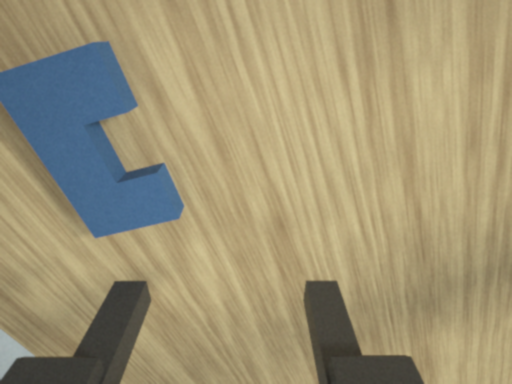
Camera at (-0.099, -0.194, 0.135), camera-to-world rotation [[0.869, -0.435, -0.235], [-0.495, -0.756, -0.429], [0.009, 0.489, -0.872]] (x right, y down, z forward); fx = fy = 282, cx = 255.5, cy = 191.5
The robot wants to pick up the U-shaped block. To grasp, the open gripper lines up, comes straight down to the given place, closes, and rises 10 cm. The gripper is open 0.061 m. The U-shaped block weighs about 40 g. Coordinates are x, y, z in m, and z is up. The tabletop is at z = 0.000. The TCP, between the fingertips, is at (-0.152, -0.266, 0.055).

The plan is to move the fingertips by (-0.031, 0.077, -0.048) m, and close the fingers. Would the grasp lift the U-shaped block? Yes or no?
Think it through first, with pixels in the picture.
Open fingertips: (19, 124) and (154, 125)
Their height above the table: 0.007 m
Way in: clear.
The fingers overlap it by 0.006 m from their tips.
Width at the pads: 0.039 m
Once gripped, the pads press on it about 15° from head-on.
Weight: about 40 g
Center of mass: (96, 153), 0.017 m horizontally from the middle of where it's gripped
The pads can hold that.
Answer: Yes

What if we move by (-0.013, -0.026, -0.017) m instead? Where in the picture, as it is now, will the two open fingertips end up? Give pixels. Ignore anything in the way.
(174, 301) and (295, 301)
